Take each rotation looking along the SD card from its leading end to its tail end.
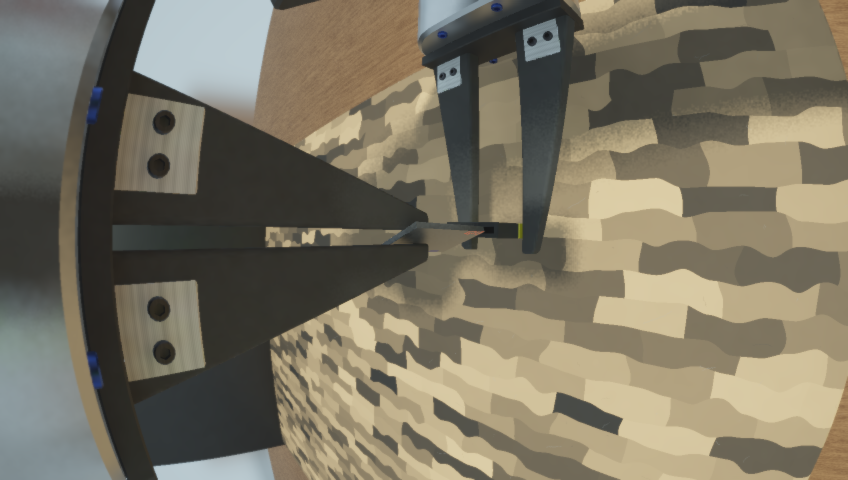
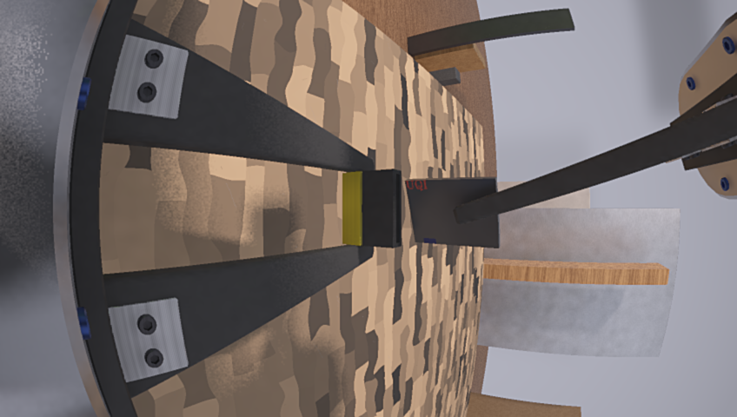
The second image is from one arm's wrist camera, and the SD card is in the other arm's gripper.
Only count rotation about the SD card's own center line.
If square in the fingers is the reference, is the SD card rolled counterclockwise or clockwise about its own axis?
Clockwise
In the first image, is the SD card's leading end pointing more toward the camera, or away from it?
Away
